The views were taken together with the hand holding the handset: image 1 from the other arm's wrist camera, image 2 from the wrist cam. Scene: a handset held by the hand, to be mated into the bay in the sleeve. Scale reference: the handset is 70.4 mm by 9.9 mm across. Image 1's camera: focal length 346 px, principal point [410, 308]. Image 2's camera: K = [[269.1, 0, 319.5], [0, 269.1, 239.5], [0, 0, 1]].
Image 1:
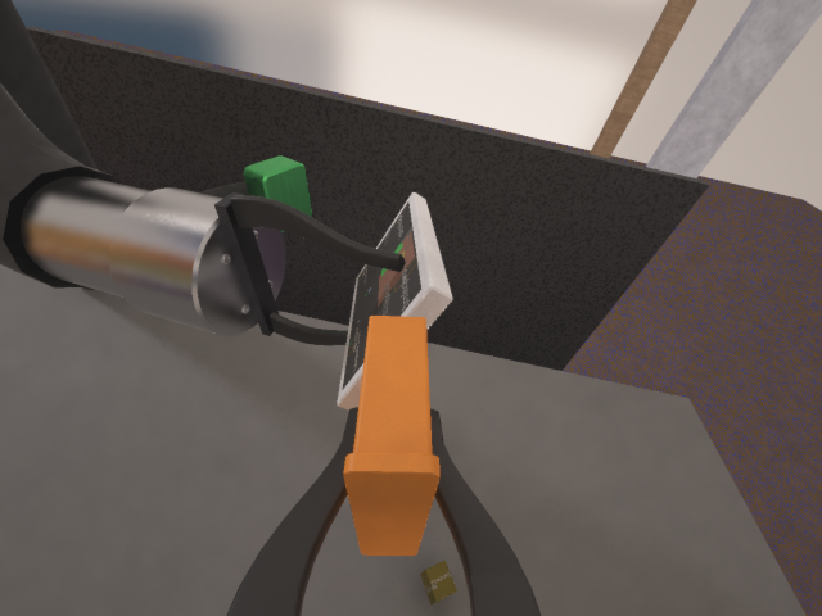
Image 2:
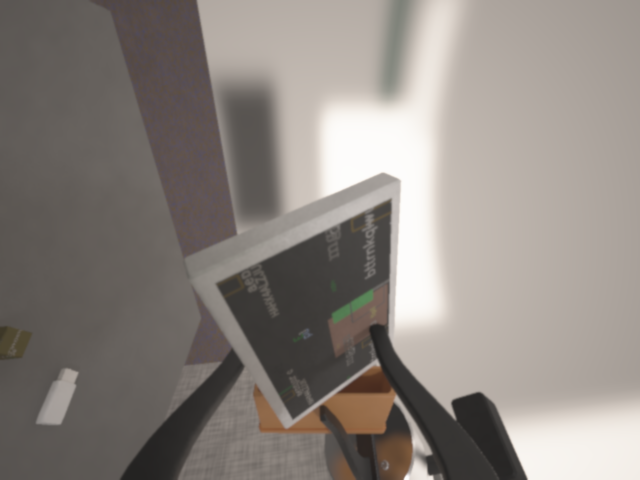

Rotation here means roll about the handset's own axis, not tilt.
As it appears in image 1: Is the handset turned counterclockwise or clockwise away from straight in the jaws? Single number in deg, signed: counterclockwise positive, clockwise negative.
-31

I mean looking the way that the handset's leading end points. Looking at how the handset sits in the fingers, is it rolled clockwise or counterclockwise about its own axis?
Counterclockwise

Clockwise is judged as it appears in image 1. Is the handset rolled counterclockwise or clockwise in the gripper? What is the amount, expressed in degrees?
Clockwise, 31°

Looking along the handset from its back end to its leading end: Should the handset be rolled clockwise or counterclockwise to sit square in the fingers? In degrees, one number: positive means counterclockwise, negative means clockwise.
-31

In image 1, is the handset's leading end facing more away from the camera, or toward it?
Toward
